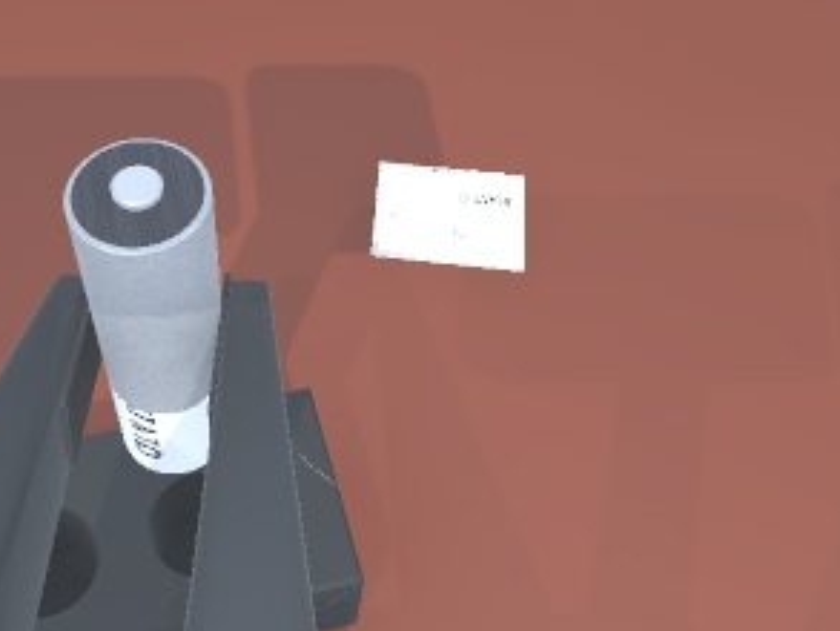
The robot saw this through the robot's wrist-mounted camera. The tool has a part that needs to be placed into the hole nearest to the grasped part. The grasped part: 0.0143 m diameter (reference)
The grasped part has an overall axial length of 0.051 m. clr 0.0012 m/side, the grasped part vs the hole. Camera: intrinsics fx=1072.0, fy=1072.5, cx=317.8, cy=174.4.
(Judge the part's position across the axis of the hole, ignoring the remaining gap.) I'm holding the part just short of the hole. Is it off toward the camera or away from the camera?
It's off away from the camera.
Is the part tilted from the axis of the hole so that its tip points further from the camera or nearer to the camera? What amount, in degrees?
0.0 degrees
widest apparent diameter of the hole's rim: 110 px
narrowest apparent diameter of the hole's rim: 103 px
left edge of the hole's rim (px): [149, 534]
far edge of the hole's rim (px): [194, 472]
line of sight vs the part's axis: 26.4 degrees
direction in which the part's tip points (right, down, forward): [-0.03, 0.63, 0.78]
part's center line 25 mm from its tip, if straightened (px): [160, 326]
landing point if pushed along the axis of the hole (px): [192, 513]
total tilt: 0.0 degrees
